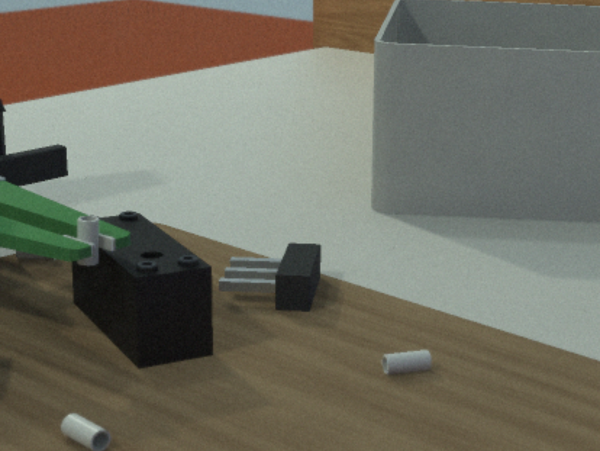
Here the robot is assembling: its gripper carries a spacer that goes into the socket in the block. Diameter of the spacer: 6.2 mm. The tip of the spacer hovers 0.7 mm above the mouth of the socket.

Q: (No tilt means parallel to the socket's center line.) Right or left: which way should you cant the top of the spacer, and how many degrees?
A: Left, 2.9 degrees
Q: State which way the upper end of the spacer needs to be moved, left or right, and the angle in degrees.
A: Left, 2.9 degrees
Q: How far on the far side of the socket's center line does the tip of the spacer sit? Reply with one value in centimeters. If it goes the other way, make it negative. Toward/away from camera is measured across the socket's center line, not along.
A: -0.7
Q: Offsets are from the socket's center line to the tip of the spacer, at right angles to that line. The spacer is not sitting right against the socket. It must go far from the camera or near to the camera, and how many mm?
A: Far from the camera, by 7 mm.
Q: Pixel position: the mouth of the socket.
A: [151, 255]
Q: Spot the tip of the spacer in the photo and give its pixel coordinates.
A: [88, 262]
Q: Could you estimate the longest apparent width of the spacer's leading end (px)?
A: 21
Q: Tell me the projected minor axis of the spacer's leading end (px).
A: 7
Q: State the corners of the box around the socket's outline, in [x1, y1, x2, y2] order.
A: [140, 251, 163, 258]
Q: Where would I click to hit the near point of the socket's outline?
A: [152, 258]
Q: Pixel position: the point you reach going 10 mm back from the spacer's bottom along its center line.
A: [88, 231]
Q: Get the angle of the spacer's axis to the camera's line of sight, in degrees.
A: 70.8
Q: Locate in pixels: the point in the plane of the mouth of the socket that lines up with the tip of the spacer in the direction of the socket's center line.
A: [88, 264]
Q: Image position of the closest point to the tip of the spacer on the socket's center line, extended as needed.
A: [151, 252]
